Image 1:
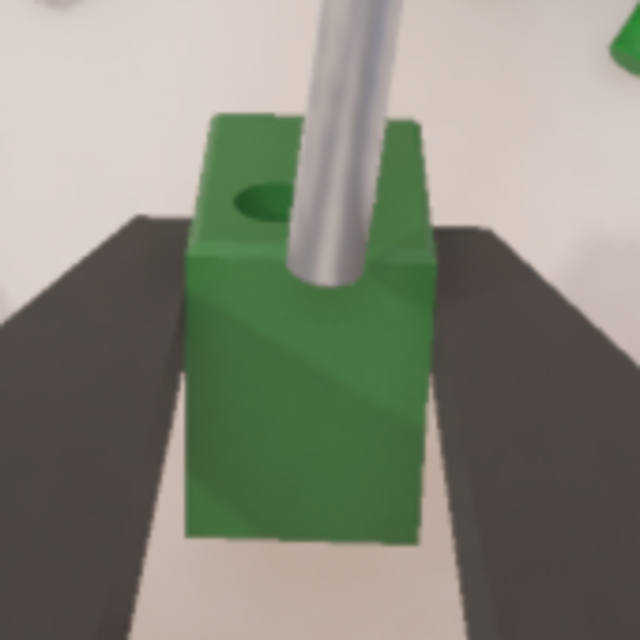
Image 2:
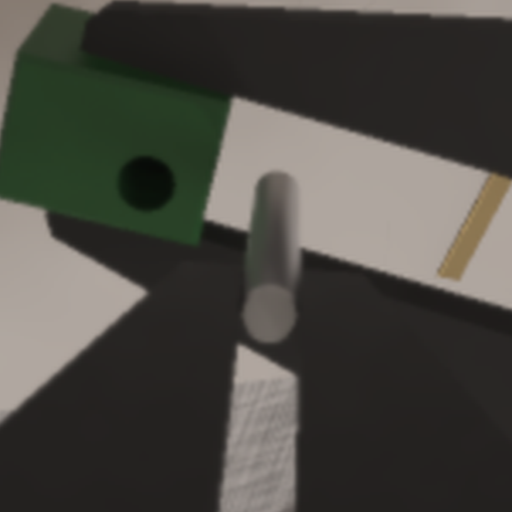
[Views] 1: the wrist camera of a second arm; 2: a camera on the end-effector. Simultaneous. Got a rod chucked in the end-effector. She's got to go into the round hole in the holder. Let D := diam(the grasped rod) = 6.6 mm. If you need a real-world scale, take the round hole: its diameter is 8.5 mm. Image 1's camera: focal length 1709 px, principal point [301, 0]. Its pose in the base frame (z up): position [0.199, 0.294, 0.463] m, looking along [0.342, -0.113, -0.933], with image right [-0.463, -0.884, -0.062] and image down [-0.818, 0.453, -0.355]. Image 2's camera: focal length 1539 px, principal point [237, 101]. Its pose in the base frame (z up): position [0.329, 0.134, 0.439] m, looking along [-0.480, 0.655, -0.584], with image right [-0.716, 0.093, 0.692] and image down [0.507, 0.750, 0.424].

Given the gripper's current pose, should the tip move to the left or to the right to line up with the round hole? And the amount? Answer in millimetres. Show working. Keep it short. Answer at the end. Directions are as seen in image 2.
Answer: Tip at [277, 193], round hole at [146, 183]
Gap along the axis ≈ 2.9 mm
Pushed straight in, it lands at [277, 185]
Its miss has a component of 129.4 px to the right
Scale that way ≈ 7.0 px/mm
Offset = 129.4 / 7.0 = 18.5 mm
Answer: Left, 18.5 mm

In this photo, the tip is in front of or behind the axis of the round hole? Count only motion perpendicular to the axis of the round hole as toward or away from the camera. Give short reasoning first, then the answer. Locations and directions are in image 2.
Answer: Image 2: tip at [277, 193], round hole at [146, 183]
Image 1: tip at [324, 270], round hole at [278, 202]
Let g be the gap along the axis, d the offset away from image 2's camera, and s the offset to the right in image 2
s ≈ 18.5 mm
In image 2 it looks -4.4 mm out along the axis: 0.36 g + 0.93 d - 0.11 s = -4.4
In image 1 it looks -5.5 mm out along the axis: 0.9 g - 0.01 d - 0.44 s = -5.5
Solving: g = 2.9 mm, d = -3.7 mm
Answer: In front
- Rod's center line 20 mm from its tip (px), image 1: [355, 47]
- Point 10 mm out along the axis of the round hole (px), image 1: [280, 104]
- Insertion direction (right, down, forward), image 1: [-0.03, 0.94, 0.33]
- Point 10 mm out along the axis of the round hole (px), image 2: [138, 208]
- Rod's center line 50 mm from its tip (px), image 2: [269, 311]
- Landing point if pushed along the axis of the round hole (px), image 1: [322, 301]
